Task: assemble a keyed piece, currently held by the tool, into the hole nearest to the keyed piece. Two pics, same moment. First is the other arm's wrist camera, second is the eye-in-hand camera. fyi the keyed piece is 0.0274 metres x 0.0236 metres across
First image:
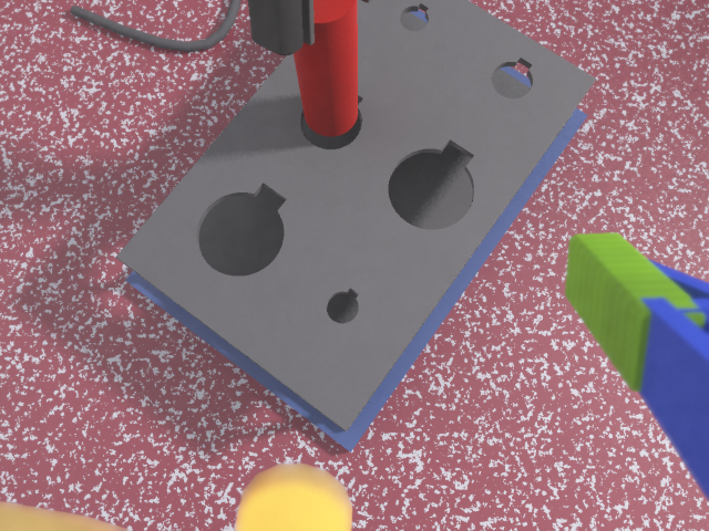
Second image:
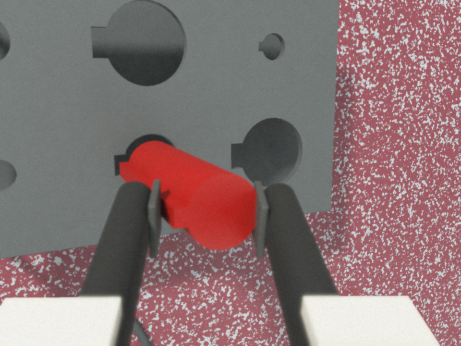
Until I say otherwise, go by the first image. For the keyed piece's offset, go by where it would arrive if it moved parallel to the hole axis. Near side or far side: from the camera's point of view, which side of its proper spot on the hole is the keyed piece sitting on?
Far side
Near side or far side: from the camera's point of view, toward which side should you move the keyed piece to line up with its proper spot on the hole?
Near side
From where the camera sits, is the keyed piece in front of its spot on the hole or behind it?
behind
